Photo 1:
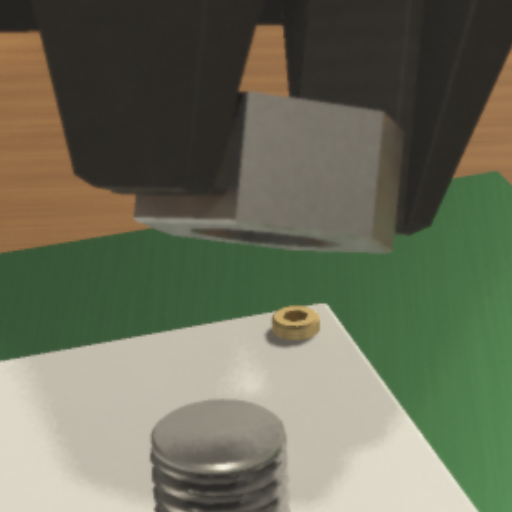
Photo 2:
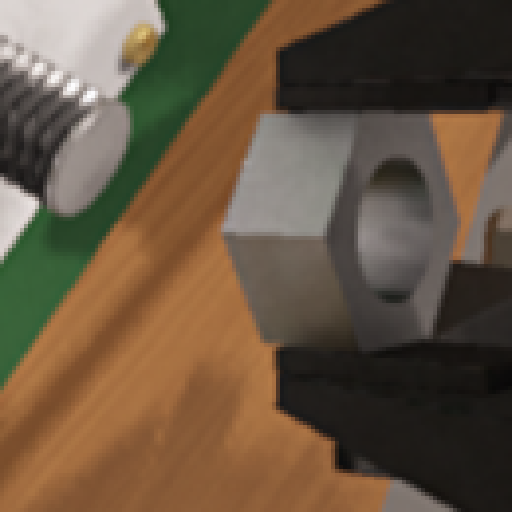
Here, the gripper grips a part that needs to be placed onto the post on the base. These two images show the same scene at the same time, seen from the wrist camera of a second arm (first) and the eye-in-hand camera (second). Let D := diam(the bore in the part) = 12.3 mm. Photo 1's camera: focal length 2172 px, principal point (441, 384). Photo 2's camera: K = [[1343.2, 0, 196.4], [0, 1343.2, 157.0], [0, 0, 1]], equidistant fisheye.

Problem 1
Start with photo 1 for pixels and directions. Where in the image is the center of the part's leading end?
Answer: (265, 238)
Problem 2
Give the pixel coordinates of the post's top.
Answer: (217, 431)
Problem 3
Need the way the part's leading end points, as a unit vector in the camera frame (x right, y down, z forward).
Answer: [-0.09, 1.00, -0.02]
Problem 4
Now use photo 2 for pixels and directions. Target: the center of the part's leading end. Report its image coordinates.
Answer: (297, 226)
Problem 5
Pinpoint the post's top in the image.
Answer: (93, 160)
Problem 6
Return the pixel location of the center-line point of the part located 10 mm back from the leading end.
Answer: (395, 229)
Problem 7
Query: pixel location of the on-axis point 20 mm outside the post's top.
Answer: (280, 269)
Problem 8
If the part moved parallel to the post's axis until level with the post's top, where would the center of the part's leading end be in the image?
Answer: (126, 129)
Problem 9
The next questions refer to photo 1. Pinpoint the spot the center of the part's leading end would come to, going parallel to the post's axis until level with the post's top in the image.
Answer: (275, 432)
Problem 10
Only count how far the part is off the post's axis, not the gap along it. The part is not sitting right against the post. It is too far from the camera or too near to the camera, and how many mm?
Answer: Too near to the camera, by 0.8 mm.
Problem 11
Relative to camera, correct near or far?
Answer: Far
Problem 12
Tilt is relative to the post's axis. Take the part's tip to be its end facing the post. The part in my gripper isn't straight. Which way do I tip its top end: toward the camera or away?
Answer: Toward the camera.
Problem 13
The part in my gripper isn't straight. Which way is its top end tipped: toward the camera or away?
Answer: Away from the camera.
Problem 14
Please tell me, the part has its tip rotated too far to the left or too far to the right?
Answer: Too far to the left.
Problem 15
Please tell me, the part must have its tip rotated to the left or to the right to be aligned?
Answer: To the right.
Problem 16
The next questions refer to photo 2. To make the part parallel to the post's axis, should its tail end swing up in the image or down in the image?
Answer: down
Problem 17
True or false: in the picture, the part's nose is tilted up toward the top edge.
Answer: False
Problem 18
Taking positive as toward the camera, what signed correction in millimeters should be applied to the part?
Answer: +3.0 mm
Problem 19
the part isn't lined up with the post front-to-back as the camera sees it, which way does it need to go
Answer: forward, toward the camera
